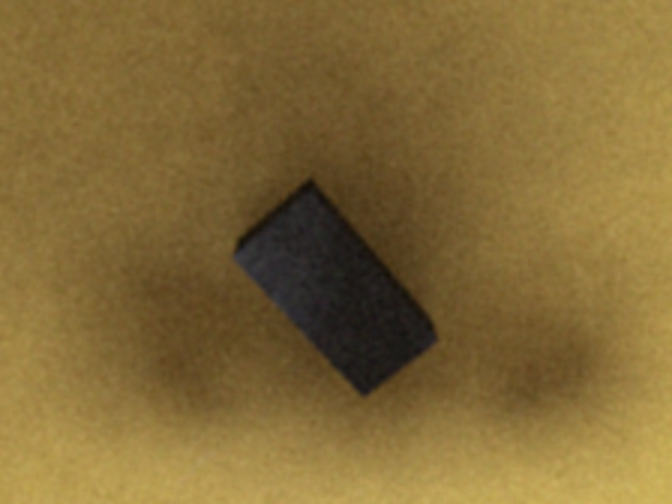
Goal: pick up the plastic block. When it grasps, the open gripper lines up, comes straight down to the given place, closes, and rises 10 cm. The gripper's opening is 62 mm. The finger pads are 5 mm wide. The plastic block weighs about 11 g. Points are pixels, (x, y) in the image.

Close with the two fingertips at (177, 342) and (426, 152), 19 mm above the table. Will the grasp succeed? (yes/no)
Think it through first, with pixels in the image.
Way in: clear.
Between the pads: nothing. They close 5 mm short of it.
Answer: no
